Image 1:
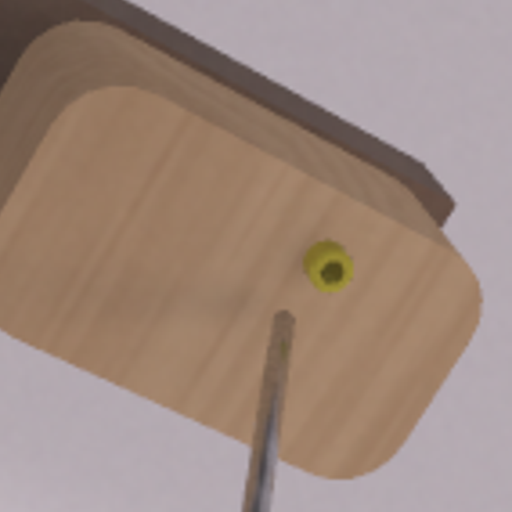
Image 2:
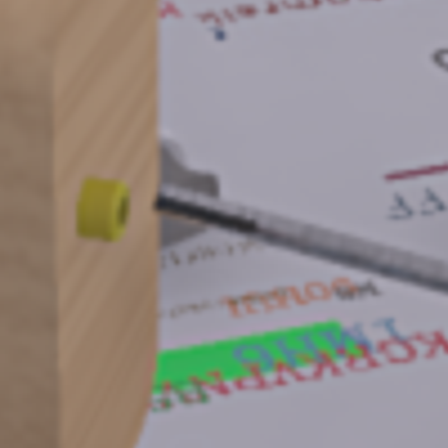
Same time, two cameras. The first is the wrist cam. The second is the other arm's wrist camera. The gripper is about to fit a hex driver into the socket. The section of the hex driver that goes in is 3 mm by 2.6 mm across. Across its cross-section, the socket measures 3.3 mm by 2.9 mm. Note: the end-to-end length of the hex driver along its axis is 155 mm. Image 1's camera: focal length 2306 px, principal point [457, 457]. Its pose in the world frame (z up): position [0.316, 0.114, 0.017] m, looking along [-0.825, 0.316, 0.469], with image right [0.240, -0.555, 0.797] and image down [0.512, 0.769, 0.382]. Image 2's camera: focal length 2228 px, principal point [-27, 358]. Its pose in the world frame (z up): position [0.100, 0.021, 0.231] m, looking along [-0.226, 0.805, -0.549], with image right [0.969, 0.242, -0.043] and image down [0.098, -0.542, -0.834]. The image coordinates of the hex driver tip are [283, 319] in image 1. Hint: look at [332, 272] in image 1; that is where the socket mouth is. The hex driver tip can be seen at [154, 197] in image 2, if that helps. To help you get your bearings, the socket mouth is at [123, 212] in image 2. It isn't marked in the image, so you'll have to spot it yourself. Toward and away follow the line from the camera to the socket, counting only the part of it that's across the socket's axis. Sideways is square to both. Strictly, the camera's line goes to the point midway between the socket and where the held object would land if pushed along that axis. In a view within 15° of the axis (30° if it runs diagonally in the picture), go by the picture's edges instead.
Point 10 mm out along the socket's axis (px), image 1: [352, 303]
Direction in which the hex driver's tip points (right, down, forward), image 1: [-0.01, -0.44, 0.90]
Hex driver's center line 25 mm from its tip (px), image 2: [410, 268]
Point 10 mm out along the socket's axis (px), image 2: [229, 226]
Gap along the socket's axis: 0.8 mm
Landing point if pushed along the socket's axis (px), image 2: [146, 196]
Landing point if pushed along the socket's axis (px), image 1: [282, 317]

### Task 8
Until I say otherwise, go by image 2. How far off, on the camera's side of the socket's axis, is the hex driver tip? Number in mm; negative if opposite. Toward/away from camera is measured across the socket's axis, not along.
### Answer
-8.2

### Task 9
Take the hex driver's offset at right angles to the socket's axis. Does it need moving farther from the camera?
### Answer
No.

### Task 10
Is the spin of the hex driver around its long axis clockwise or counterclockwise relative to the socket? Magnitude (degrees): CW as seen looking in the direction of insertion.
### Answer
Unclear from this view: probably between 1° clockwise and 33° counterclockwise. I'd look again from closer, or from another side.

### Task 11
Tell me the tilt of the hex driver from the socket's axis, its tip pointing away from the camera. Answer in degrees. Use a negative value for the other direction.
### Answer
-14

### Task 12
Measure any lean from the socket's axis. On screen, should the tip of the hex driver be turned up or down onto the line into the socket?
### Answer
down

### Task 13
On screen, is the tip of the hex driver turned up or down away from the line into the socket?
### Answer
up

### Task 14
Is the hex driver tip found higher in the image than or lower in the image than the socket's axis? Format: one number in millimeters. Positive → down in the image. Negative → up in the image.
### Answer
-1.8

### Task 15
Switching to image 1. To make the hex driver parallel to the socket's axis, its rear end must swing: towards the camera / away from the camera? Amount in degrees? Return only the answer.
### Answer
Away, 9°

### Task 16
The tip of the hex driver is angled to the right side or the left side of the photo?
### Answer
It is angled to the right side.

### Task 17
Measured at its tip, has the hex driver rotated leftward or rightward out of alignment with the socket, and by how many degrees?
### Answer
Rightward, 14°
